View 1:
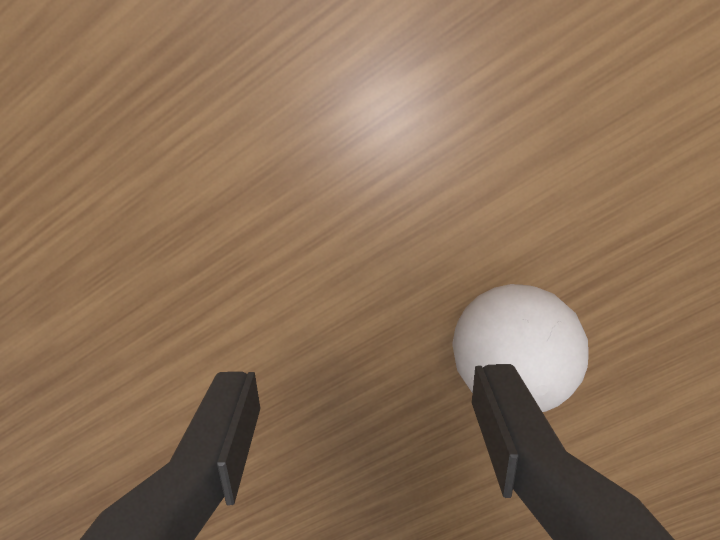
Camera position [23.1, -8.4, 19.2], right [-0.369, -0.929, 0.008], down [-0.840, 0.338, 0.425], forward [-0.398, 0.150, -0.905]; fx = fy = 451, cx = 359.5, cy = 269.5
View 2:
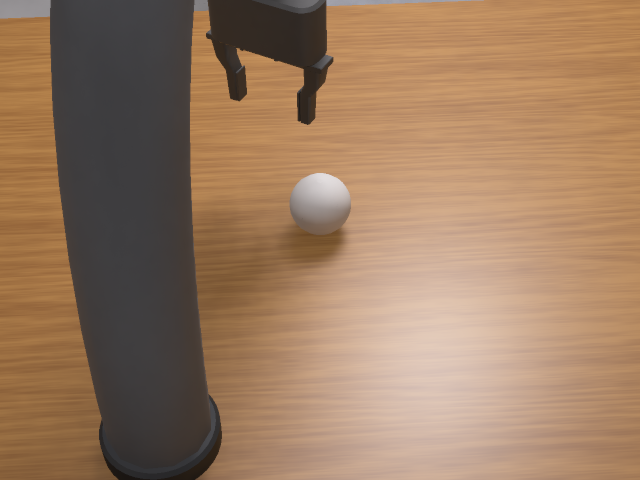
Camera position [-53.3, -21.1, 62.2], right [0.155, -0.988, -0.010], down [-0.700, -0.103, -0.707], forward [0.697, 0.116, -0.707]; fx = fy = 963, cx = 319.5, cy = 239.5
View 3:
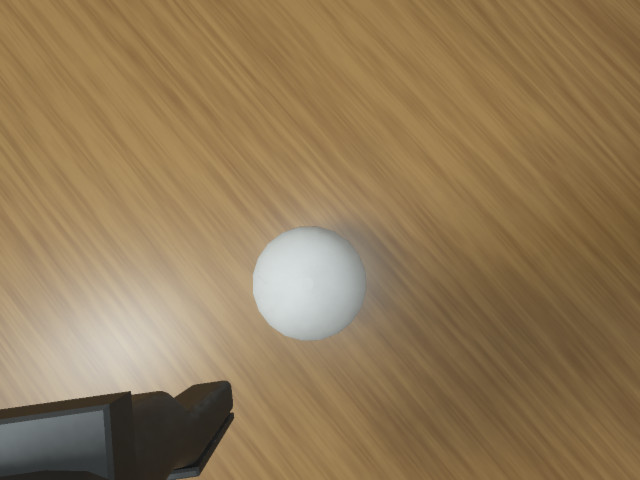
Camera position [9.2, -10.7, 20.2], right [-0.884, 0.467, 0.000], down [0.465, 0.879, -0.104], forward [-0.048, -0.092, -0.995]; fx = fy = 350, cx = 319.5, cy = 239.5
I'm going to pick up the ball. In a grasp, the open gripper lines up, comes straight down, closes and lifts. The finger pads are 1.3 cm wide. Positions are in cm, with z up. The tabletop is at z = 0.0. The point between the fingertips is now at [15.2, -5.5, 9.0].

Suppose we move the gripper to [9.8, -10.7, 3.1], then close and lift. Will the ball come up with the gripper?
Yes
